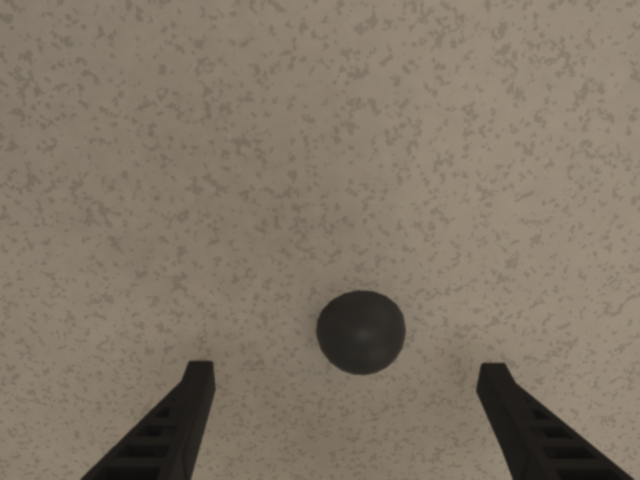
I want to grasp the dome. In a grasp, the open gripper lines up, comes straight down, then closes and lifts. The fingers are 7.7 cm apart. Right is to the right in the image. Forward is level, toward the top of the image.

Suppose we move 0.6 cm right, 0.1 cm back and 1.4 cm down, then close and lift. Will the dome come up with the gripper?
No.
